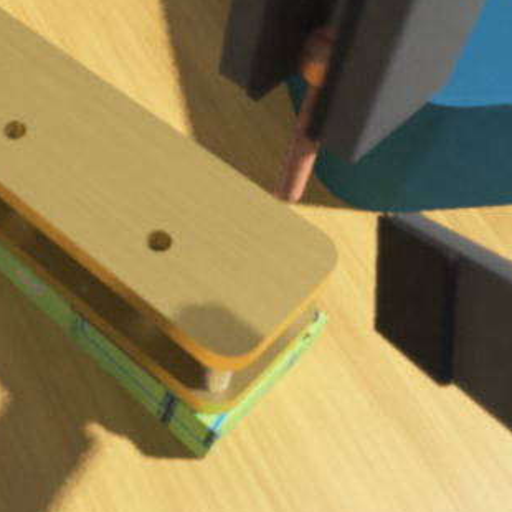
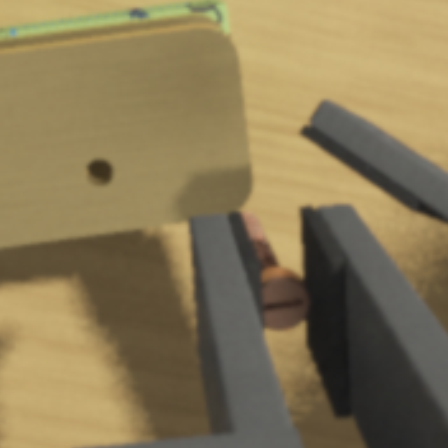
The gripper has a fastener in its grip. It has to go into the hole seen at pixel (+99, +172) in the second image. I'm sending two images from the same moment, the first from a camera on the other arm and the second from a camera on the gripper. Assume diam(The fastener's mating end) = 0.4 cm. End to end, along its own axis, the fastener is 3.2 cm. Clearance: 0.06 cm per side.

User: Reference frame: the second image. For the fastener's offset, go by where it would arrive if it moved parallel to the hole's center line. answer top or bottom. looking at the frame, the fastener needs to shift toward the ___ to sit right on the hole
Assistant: bottom
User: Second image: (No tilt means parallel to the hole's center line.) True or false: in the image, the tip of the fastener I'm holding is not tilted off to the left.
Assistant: False
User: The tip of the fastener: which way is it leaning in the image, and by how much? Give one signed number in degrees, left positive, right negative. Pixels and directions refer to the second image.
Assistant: 2°
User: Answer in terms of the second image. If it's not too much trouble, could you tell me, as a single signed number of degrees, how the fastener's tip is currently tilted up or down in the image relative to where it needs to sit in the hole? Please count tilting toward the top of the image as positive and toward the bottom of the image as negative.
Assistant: +2°
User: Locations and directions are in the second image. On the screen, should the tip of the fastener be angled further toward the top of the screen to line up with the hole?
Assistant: No
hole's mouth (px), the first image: (158, 241)
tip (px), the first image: (287, 192)
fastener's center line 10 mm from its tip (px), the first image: (300, 152)
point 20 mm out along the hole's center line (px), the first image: (167, 178)
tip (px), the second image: (245, 223)
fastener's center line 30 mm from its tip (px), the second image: (279, 299)
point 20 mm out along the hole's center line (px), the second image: (96, 201)
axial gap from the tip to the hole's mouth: 38.5 mm
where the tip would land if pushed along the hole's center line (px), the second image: (224, 163)
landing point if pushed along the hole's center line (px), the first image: (248, 318)
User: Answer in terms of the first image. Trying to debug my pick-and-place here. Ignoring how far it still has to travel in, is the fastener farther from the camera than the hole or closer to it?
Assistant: Closer
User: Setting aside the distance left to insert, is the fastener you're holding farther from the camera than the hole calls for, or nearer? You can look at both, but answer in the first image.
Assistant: Nearer
